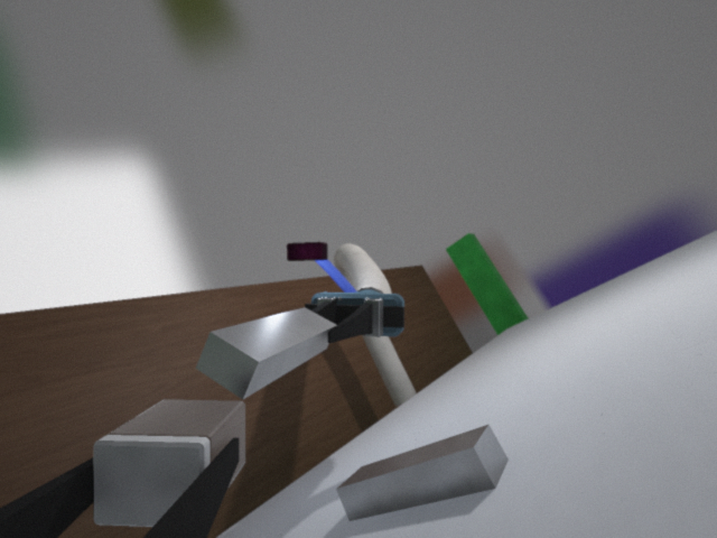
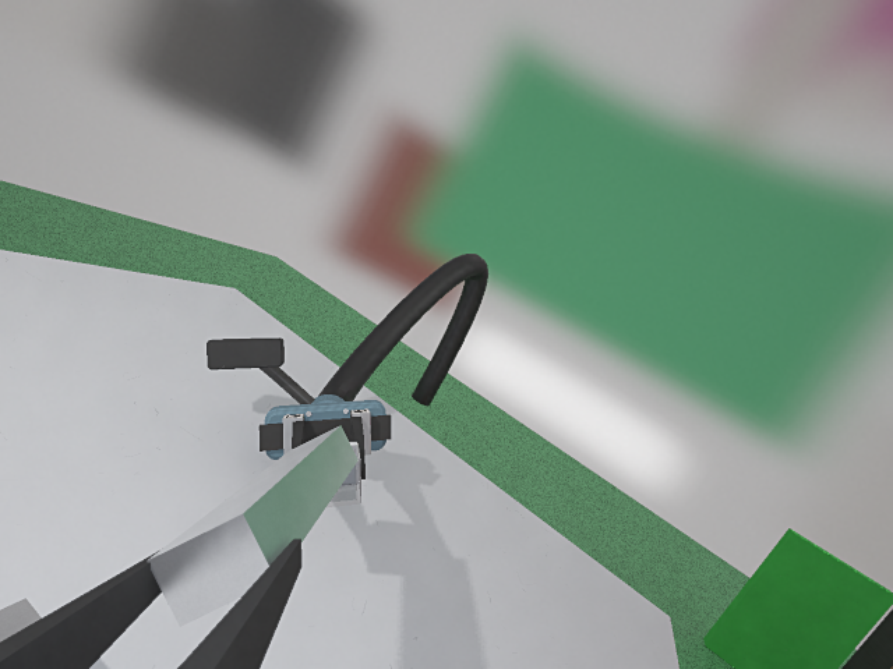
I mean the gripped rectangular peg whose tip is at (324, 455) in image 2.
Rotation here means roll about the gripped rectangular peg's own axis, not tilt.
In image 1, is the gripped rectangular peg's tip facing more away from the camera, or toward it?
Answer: Toward

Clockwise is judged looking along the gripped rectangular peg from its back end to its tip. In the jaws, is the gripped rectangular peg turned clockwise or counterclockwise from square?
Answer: Counterclockwise
